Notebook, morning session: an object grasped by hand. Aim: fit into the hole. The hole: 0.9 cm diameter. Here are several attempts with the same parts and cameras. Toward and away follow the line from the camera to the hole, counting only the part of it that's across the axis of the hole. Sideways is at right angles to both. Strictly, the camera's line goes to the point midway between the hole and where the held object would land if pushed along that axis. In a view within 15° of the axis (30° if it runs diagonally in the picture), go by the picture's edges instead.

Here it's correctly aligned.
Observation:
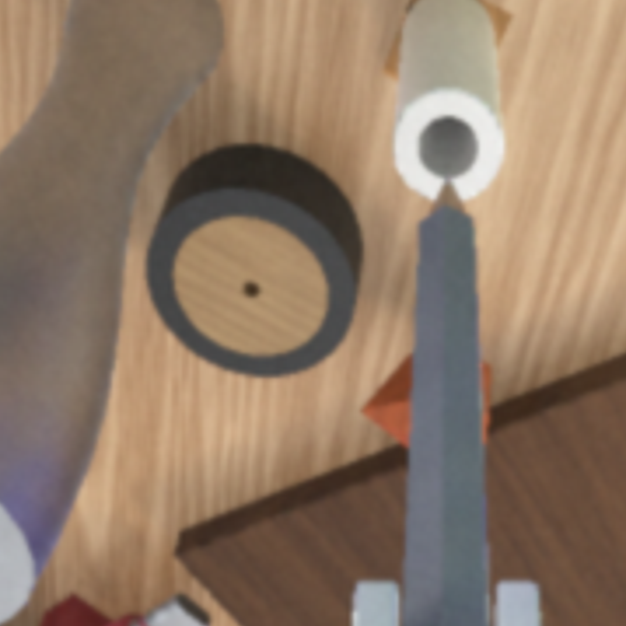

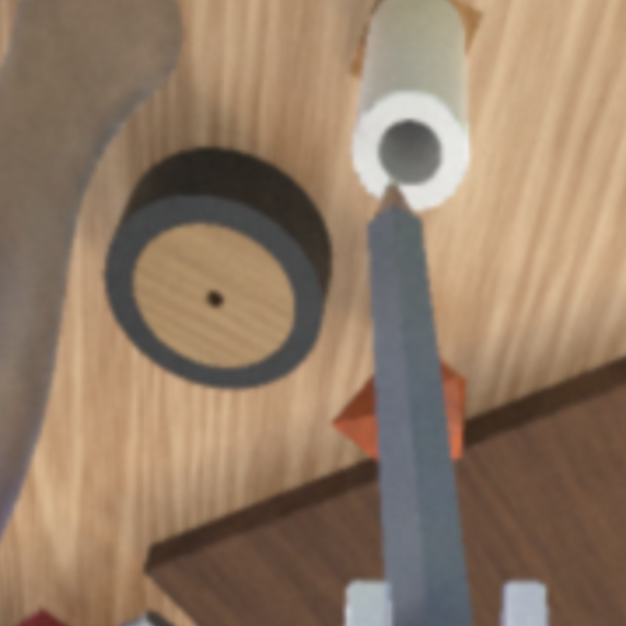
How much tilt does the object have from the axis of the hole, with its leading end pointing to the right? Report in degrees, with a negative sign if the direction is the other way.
-4
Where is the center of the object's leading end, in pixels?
(391, 179)

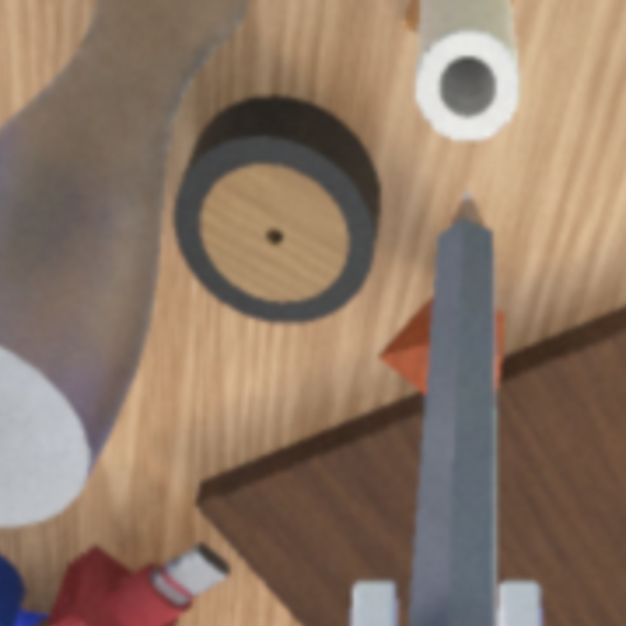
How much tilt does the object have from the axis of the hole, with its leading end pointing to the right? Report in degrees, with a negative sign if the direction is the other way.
1
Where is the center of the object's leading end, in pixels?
(468, 194)

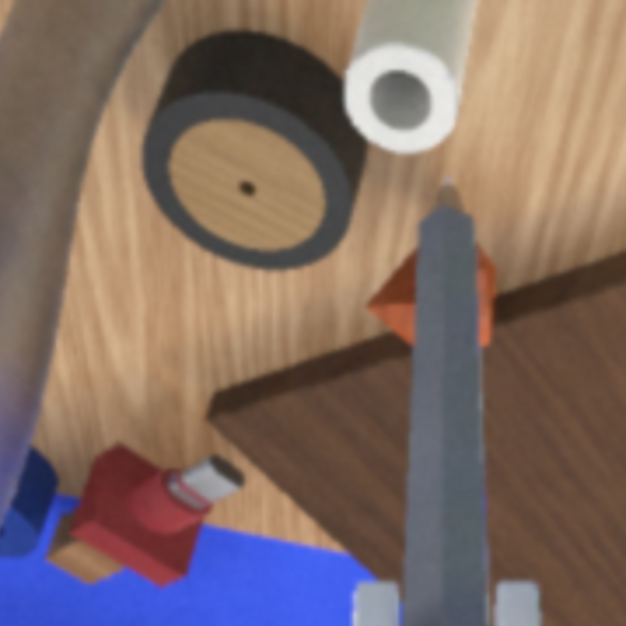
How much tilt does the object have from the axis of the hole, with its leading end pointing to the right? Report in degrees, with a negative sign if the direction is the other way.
-3
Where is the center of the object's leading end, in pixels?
(448, 178)

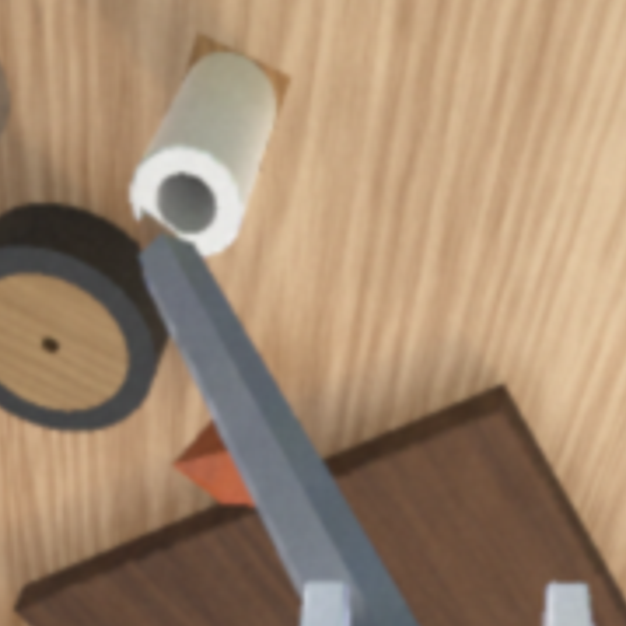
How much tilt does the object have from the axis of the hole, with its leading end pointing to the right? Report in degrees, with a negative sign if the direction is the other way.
-19
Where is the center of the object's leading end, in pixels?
(141, 209)

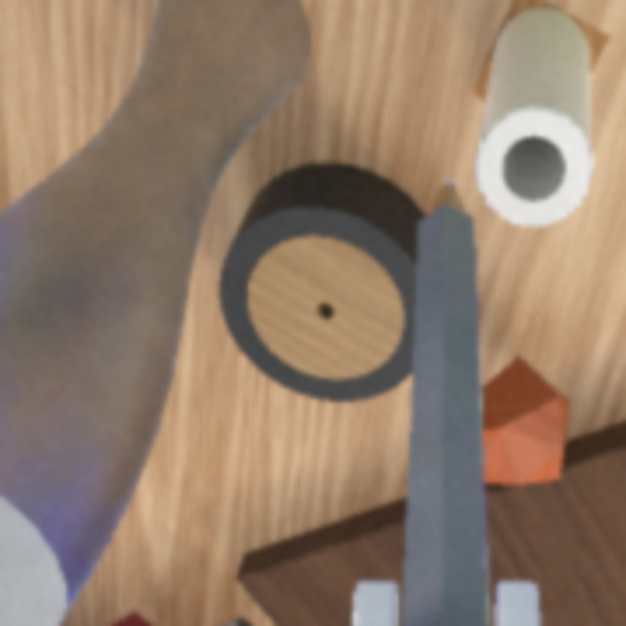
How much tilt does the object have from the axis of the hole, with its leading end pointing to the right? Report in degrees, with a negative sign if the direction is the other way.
-4
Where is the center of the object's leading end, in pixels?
(448, 178)

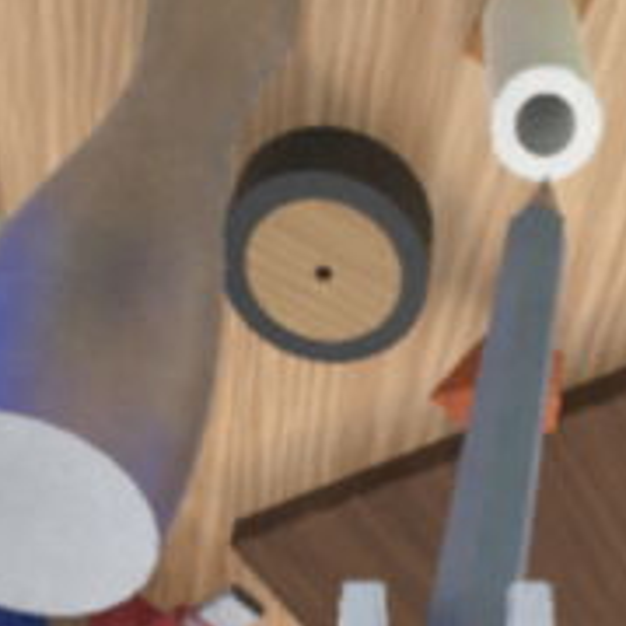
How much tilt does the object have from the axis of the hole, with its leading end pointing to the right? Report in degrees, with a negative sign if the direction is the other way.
7
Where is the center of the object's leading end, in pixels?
(547, 176)

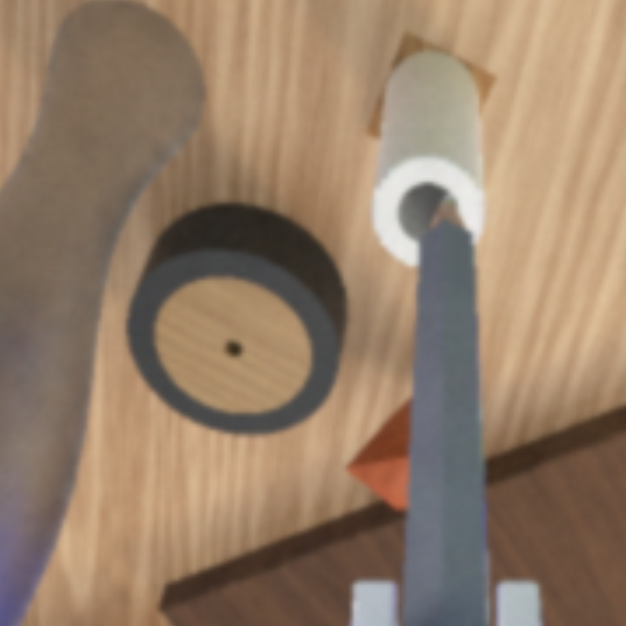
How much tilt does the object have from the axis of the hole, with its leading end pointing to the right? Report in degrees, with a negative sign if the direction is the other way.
0
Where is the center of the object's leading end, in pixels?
(448, 196)
